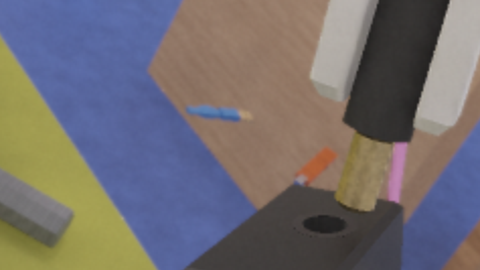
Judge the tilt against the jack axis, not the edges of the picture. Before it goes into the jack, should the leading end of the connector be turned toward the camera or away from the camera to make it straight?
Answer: away
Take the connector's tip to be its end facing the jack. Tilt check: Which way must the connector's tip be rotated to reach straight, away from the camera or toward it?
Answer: The tip must be rotated 3.5° away from the camera.
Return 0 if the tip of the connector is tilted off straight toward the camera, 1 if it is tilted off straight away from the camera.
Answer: 0
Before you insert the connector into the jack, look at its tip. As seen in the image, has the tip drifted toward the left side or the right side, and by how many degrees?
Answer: The left side, 14.7 degrees
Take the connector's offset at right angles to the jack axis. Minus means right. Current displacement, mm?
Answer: -3.6 mm
